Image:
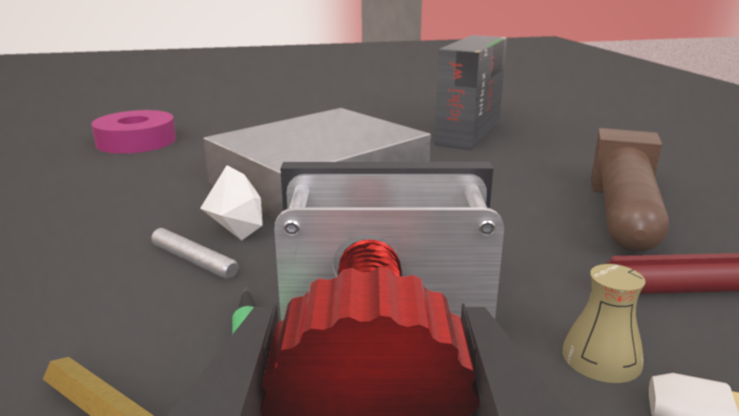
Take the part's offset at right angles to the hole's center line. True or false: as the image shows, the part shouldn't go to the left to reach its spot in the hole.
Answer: False
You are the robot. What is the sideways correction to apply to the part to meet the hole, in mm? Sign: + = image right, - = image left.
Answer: -1 mm
